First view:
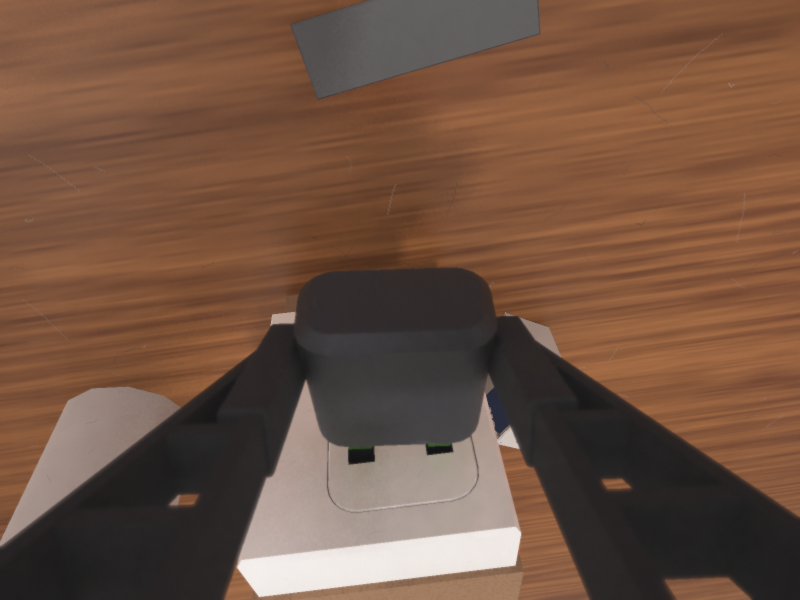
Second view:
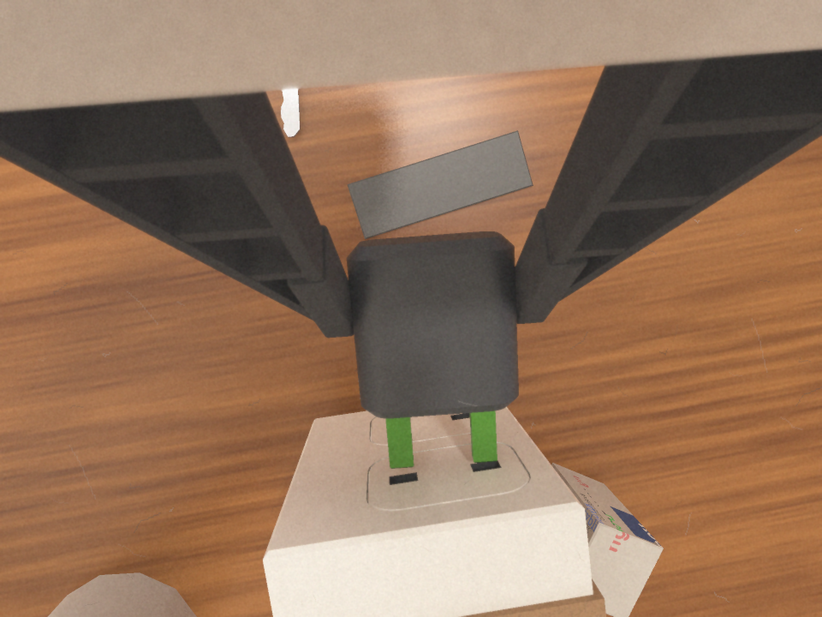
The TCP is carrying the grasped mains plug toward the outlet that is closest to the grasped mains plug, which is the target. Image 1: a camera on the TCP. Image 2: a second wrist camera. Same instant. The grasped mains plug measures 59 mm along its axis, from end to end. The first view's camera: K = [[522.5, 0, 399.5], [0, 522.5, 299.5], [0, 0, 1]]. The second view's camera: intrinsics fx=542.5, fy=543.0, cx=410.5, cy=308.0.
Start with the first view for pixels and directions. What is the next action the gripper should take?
Swing the grasped mains plug's tail end 3° left and 5° to the far side, pivoting on its tip. Turn it 3° counterclockwise, as seen from its tail end. Move the grasped mains plug 1.4 mm to the near side. Then slide it straight in.
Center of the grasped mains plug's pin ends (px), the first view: (399, 441)
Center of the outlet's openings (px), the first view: (400, 450)
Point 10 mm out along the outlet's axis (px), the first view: (397, 430)
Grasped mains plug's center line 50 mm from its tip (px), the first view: (395, 329)
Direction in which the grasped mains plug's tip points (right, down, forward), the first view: [0.02, 0.67, 0.74]
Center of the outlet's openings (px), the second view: (444, 472)
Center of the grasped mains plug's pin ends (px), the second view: (443, 462)
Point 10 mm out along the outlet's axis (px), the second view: (439, 436)
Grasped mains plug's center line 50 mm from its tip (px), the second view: (431, 277)
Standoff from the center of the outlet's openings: 2.2 mm
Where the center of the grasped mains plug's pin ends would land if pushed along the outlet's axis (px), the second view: (444, 469)
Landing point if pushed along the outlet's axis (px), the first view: (400, 445)
